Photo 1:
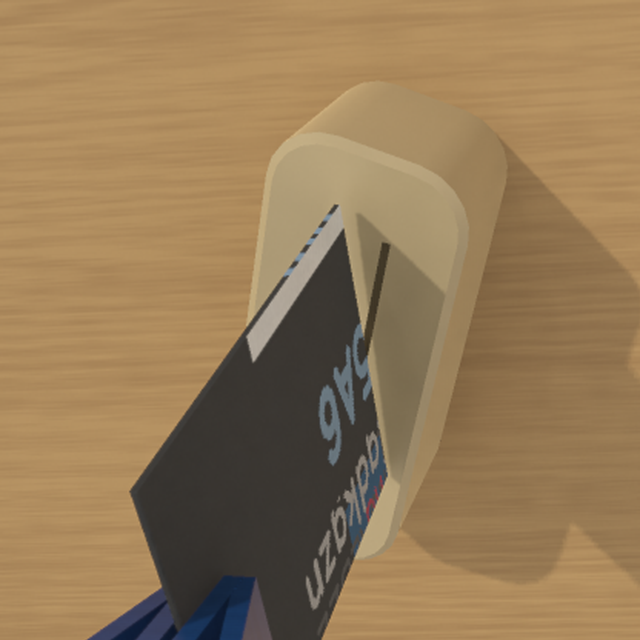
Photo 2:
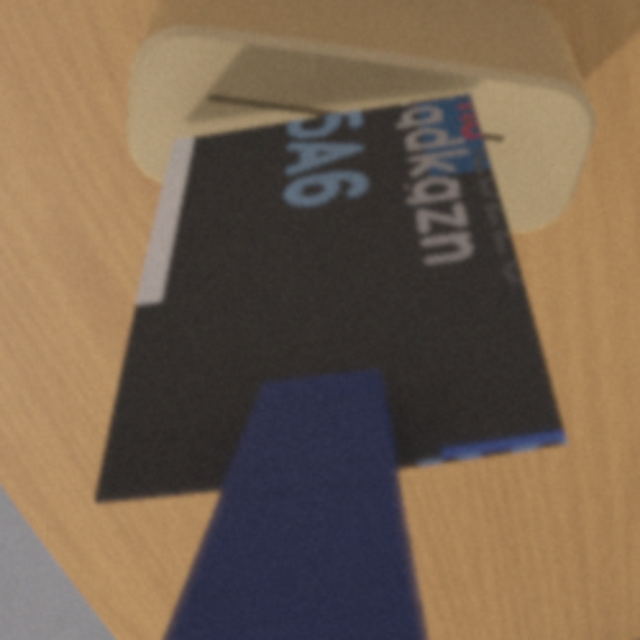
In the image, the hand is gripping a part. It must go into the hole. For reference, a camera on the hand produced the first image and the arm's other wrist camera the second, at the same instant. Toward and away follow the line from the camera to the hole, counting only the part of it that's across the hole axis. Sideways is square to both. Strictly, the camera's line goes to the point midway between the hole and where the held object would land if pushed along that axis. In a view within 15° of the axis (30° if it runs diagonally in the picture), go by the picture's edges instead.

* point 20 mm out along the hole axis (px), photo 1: (325, 428)
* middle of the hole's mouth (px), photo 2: (358, 117)
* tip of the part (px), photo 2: (320, 117)

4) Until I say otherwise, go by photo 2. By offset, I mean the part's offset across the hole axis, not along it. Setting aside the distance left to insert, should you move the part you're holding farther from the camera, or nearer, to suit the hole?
Farther

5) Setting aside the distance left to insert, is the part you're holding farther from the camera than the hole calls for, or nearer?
Nearer
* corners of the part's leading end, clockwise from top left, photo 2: (181, 138), (462, 93), (463, 98), (182, 142)
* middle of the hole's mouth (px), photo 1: (359, 376)

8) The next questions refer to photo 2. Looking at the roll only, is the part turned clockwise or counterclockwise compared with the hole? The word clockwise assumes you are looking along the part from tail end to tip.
counterclockwise

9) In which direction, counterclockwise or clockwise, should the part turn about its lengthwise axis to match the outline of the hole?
clockwise

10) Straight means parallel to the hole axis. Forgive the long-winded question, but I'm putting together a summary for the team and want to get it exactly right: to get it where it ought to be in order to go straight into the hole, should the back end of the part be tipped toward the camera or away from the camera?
Away

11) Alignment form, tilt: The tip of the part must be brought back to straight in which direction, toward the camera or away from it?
The tip must be brought back 3° toward the camera.
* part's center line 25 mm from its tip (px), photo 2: (321, 190)
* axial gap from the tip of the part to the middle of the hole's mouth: 2 mm
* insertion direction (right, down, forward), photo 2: [-0.01, -0.58, 0.81]
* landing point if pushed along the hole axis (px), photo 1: (366, 345)
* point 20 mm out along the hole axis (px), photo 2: (359, 179)
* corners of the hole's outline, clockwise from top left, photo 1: (381, 246), (389, 248), (340, 489), (333, 487)

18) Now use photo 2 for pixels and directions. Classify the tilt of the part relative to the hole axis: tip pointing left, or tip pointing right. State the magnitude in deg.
1° left
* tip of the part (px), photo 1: (363, 349)
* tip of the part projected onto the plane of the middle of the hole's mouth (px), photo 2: (321, 112)
